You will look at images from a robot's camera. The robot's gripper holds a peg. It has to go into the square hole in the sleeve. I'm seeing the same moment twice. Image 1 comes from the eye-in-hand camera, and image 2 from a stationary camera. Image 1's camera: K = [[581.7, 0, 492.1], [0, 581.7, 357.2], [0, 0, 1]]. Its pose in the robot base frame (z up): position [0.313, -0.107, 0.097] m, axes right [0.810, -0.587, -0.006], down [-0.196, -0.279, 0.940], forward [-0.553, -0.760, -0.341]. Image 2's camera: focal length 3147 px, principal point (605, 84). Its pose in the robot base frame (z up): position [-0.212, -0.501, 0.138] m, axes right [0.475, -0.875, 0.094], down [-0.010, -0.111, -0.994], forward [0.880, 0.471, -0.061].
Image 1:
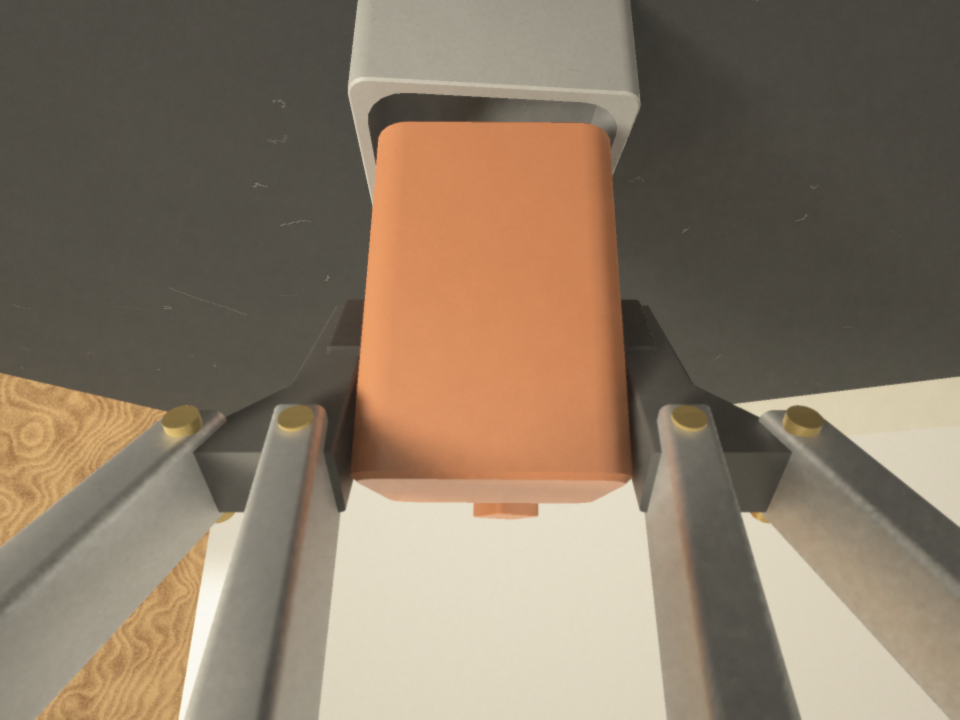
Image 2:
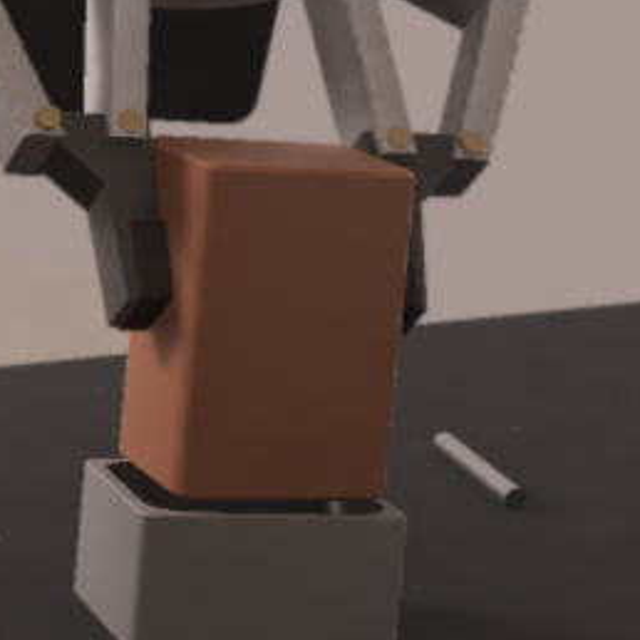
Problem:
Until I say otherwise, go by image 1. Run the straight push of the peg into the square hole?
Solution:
Not yet. Roll the peg 4° clockwise, as seen from its tail end. Then push it straight in.
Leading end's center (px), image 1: (493, 189)
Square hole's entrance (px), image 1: (488, 180)
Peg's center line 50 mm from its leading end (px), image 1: (491, 440)
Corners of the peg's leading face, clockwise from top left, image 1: (379, 121), (608, 122), (577, 239), (410, 238)
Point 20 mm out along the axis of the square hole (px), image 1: (487, 270)
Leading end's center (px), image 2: (250, 476)
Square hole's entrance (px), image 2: (243, 487)
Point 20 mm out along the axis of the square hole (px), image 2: (253, 377)
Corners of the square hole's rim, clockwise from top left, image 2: (97, 460), (324, 464), (395, 515), (153, 512)
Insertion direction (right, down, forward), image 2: [-0.09, 0.99, 0.06]
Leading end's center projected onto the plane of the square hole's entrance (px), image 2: (249, 487)
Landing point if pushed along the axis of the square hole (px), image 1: (494, 181)
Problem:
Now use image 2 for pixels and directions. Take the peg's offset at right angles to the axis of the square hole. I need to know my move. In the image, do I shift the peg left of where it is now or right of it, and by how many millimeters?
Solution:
Left of it, 1.0 mm
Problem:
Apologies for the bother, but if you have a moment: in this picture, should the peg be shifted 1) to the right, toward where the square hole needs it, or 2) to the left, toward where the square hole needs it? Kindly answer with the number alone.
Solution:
2
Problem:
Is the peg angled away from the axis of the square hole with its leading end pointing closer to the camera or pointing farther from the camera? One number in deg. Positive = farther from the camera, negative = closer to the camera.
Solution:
1
